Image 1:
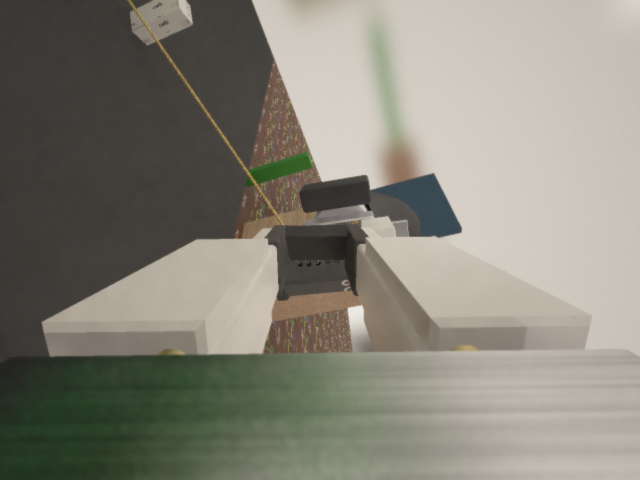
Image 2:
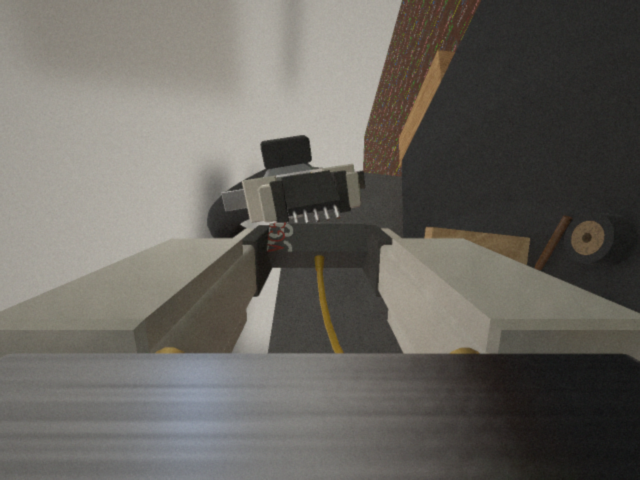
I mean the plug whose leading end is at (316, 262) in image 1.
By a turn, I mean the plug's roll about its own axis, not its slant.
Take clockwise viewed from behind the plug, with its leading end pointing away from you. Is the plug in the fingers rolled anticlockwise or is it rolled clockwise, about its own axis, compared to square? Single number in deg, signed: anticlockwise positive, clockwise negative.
0

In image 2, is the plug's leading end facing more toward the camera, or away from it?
toward
